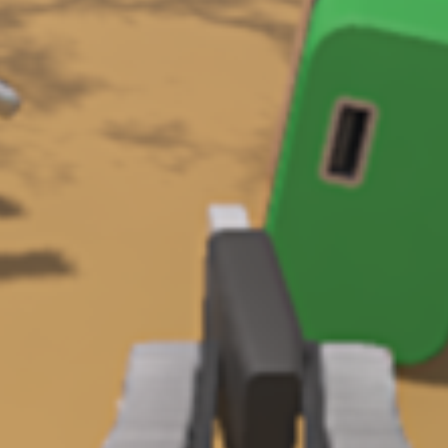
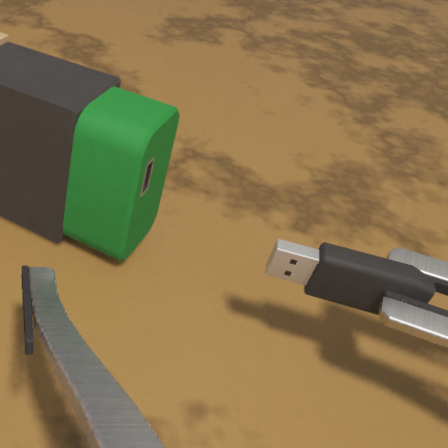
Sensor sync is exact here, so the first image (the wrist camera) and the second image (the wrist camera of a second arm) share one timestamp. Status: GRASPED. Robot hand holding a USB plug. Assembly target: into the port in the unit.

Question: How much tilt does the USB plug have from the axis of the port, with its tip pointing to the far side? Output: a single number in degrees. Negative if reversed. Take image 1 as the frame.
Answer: -0.6
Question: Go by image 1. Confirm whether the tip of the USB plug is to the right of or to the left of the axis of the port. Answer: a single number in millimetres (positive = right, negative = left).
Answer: -15
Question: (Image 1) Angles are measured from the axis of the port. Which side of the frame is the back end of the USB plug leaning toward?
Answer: Right
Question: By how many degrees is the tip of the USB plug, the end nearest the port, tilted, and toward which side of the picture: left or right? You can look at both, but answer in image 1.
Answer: 13.7° to the left
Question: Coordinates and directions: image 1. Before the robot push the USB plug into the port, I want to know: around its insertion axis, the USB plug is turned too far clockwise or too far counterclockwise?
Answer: Too far counterclockwise
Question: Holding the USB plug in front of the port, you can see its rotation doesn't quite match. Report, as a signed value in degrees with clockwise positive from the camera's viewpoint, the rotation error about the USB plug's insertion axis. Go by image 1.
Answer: -8.1 degrees
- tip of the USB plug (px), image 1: (223, 246)
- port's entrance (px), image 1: (348, 142)
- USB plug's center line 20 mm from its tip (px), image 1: (244, 322)
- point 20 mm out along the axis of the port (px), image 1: (343, 189)
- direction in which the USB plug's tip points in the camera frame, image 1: [-0.20, -0.35, 0.92]
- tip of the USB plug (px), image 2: (271, 256)
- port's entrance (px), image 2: (147, 177)
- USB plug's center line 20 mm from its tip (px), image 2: (341, 276)
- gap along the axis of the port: 48 mm
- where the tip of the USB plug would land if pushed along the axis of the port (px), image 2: (129, 197)
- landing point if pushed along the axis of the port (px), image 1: (258, 124)
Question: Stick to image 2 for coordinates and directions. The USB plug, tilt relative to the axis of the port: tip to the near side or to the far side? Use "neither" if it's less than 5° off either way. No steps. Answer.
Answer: near side
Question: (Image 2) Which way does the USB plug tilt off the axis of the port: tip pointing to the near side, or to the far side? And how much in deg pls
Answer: near side, 11.4°
